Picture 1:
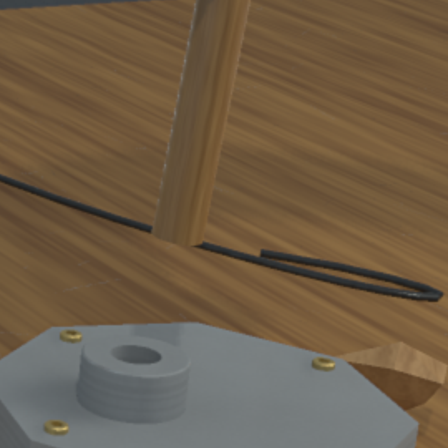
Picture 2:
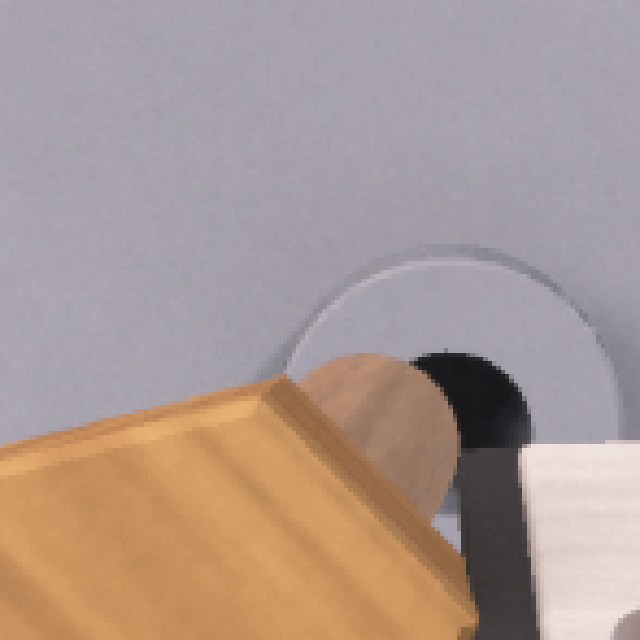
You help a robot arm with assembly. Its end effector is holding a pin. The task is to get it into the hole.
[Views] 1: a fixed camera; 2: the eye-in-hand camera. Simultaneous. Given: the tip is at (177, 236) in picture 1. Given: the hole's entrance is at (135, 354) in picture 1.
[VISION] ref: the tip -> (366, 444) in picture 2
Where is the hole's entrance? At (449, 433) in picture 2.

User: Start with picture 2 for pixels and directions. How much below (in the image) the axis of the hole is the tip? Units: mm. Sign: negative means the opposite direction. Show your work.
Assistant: Tip at (366, 444), hole at (449, 433)
Gap along the axis ≈ 26.8 mm
Pushed straight in, it lands at (370, 386)
Its miss has a component of 47.4 px up in the image
Scale that way ≈ 15.18 px/mm
Offset = 47.4 / 15.18 = 3.1 mm
Answer: -3.1
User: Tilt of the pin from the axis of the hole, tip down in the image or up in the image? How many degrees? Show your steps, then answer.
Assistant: Tip at (366, 444)
50 mm back along its center line: (272, 569)
If it were straight, that would be at (357, 610)
The difference has a component of 40.4 px up in the image
At about 22.93 px/mm, that's 40.4 / 22.93 = 1.8 mm
Its tail end leans asin(1.8 / 50) = 2° that way, so its tip points down in the image
Answer: Down, 2°
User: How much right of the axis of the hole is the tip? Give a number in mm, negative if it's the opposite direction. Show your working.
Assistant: Tip at (366, 444), hole at (449, 433)
Gap along the axis ≈ 26.8 mm
Pushed straight in, it lands at (370, 386)
Its miss has a component of 79.1 px left
Scale that way ≈ 15.31 px/mm
Offset = 79.1 / 15.31 = 5.2 mm
Answer: -5.2
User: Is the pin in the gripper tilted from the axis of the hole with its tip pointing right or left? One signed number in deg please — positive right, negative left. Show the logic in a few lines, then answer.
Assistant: Tip at (366, 444)
50 mm back along its center line: (272, 569)
If it were straight, that would be at (357, 610)
The difference has a component of 84.7 px left
At about 23.27 px/mm, that's 84.7 / 23.27 = 3.6 mm
Its tail end leans asin(3.6 / 50) = 4° that way, so its tip points right
Answer: 4
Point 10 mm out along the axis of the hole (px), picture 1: (140, 311)
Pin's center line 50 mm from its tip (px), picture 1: (222, 5)
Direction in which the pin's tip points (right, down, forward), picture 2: [0.07, -0.08, 0.99]
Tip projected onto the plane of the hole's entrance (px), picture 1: (163, 355)
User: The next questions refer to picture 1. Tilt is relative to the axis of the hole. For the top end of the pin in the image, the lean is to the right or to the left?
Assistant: right
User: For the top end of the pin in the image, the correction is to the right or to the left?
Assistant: left
